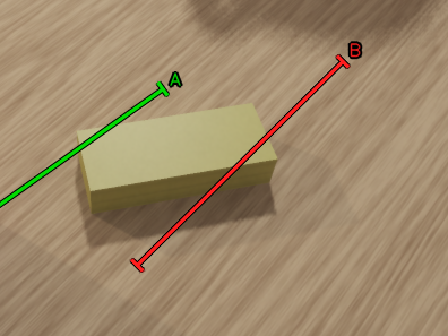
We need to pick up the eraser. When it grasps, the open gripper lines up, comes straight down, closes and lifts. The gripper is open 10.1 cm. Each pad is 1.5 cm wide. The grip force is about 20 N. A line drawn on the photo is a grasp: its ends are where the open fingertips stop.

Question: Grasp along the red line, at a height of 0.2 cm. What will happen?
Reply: It slips out as the fingers close.
